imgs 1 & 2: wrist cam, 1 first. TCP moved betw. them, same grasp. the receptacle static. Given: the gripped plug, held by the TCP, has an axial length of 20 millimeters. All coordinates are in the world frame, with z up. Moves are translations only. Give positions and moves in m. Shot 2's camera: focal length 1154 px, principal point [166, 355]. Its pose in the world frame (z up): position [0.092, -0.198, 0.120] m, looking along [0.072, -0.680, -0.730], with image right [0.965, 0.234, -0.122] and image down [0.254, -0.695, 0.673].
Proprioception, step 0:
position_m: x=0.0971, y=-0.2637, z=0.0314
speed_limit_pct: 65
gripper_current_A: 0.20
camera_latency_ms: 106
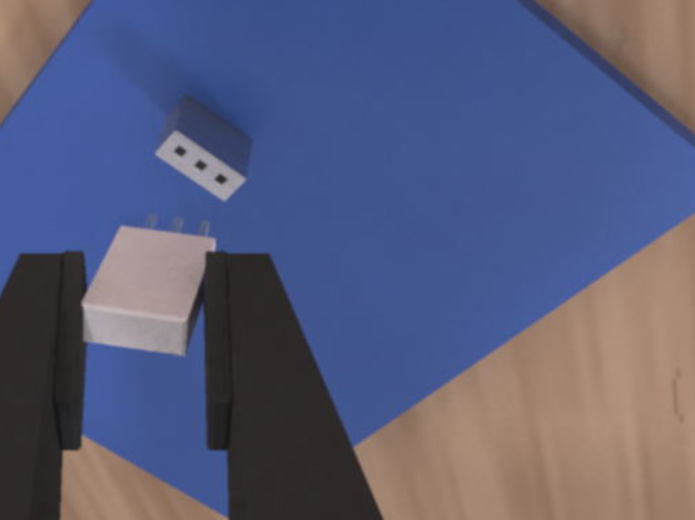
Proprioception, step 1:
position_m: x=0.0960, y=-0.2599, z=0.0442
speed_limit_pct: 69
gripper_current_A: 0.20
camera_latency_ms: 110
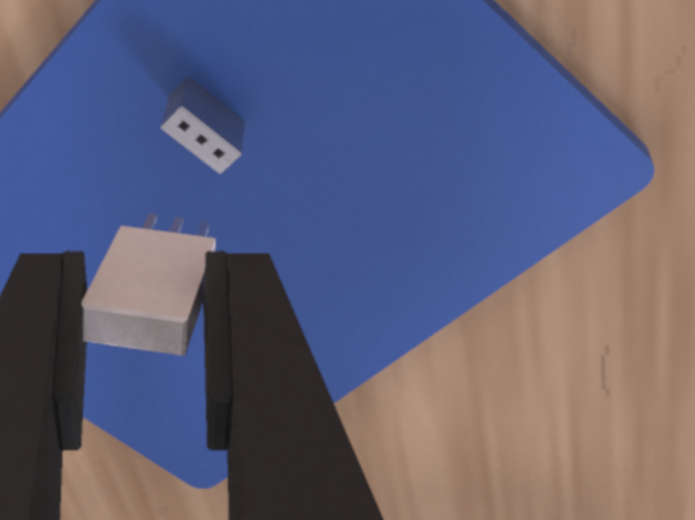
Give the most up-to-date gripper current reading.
0.20 A
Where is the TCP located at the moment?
x=0.0960, y=-0.2599, z=0.0442
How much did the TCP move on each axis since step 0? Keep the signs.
x=-0.0011, y=0.0038, z=0.0128
